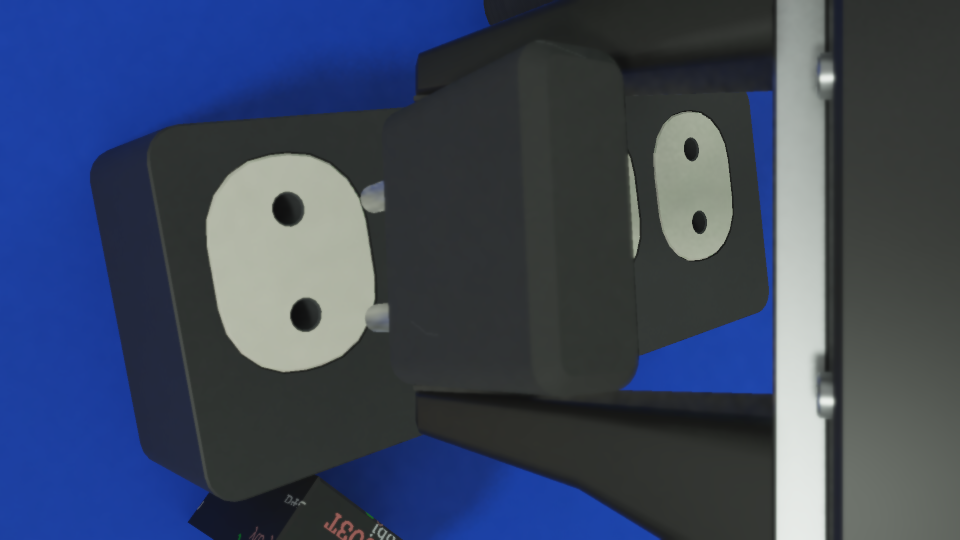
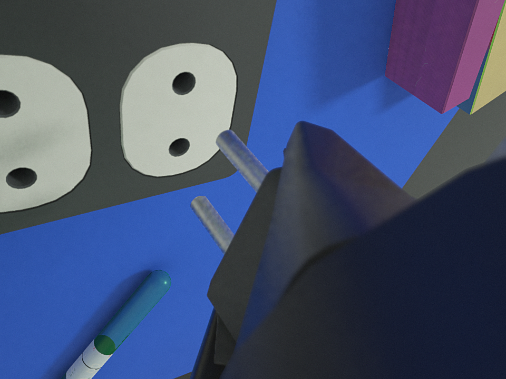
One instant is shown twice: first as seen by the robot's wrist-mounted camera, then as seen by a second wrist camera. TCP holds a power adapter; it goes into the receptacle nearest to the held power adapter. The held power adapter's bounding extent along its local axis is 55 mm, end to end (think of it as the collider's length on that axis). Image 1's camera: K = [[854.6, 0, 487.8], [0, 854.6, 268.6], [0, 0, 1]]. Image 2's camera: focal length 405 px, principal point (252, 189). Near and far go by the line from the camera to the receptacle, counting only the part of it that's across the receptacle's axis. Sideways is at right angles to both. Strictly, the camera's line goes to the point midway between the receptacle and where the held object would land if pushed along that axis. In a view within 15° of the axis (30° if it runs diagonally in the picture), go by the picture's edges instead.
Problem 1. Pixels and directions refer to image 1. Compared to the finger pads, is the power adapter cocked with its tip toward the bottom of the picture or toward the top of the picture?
Down
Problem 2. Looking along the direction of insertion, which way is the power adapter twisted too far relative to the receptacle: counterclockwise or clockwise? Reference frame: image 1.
clockwise
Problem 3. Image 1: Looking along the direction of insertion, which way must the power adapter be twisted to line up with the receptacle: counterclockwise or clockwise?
counterclockwise
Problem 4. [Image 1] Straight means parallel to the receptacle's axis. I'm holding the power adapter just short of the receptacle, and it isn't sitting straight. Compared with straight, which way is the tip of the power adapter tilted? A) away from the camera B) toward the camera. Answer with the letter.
A
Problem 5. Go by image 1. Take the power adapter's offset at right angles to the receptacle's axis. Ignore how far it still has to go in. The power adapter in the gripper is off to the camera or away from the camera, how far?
Away from the camera, 3 mm.
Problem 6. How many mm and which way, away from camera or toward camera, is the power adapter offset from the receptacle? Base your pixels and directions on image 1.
3 mm away from the camera.
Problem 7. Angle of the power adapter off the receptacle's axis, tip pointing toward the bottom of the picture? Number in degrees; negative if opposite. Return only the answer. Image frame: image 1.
4
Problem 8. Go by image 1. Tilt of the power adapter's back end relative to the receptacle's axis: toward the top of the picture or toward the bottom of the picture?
Up
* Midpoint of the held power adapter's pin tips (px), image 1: (373, 258)
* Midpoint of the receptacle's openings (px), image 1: (297, 262)
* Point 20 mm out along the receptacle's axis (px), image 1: (353, 261)
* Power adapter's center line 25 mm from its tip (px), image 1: (452, 242)
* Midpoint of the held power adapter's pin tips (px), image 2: (209, 170)
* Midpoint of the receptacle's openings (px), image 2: (181, 117)
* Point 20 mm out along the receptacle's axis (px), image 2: (218, 164)
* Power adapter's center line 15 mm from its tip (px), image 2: (247, 219)
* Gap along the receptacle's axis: 21 mm
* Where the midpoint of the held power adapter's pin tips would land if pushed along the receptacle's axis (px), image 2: (170, 118)
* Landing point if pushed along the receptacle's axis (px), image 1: (311, 259)
